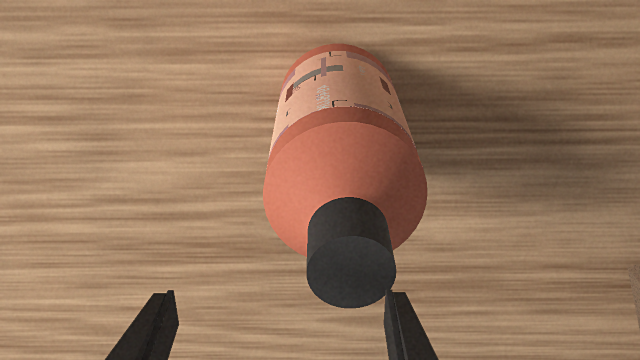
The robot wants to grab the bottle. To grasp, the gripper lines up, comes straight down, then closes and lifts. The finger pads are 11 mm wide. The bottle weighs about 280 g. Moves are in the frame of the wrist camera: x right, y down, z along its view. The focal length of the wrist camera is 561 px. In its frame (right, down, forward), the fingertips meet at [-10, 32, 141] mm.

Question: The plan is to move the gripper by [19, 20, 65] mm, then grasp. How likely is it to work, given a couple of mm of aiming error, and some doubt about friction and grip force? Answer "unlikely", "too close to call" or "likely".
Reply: unlikely
